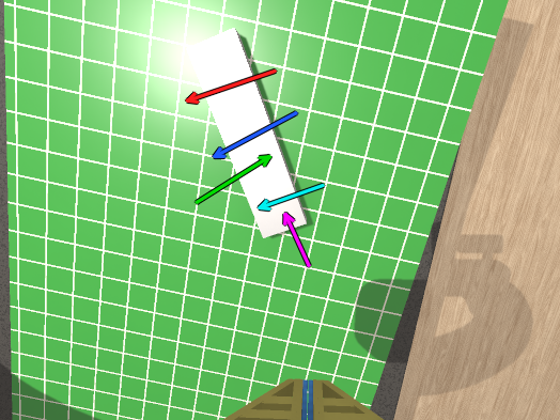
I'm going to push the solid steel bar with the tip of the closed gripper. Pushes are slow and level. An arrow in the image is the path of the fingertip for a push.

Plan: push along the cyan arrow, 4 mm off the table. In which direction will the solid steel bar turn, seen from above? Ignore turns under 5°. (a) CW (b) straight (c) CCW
a
